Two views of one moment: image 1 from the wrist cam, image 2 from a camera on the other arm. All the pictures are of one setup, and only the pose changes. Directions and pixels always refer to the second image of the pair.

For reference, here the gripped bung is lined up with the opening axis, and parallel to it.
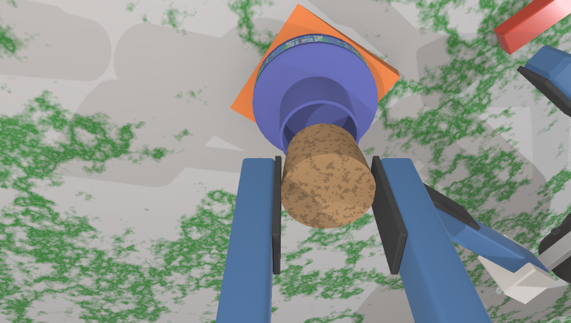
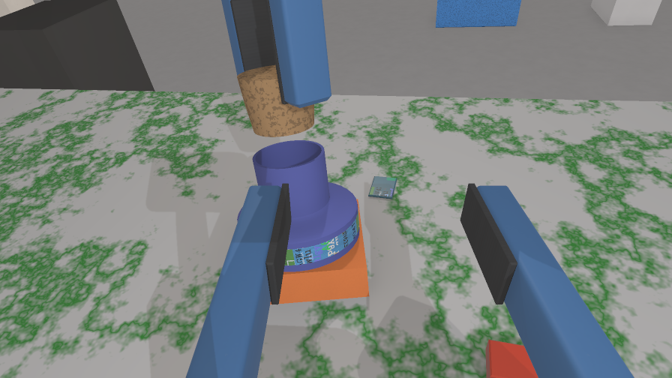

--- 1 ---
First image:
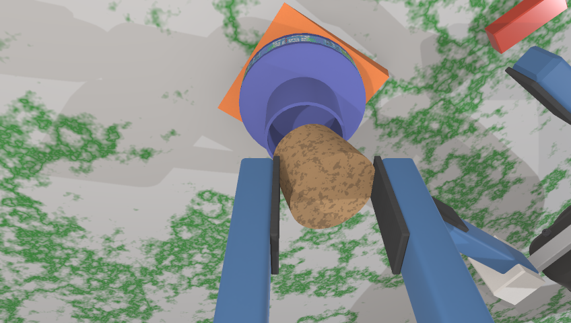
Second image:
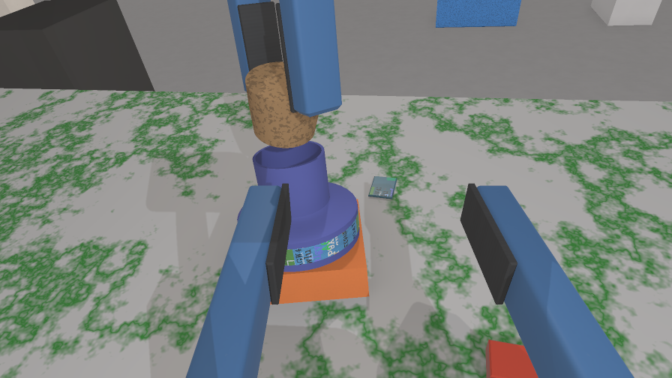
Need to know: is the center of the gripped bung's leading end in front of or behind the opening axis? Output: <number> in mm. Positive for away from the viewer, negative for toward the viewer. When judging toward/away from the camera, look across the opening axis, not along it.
0.0

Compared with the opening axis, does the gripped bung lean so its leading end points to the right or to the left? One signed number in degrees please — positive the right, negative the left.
-8
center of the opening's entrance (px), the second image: [288, 153]
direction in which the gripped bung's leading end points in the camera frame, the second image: [-0.10, 0.70, 0.70]
